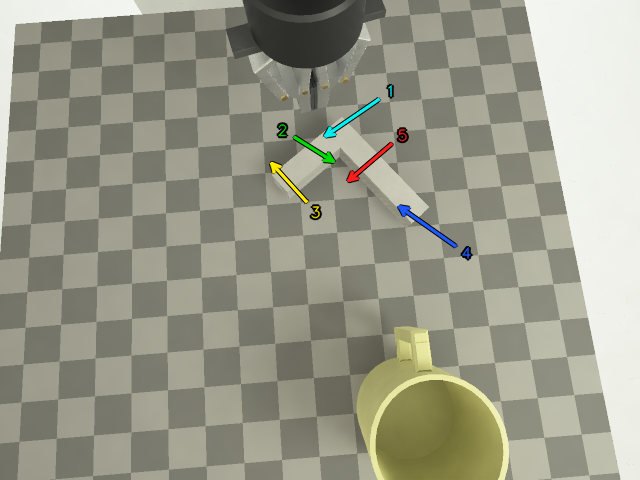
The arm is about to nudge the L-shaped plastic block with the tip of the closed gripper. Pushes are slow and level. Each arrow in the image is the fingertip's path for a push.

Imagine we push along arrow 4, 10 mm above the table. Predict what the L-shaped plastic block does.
It slides along with almost no turn.
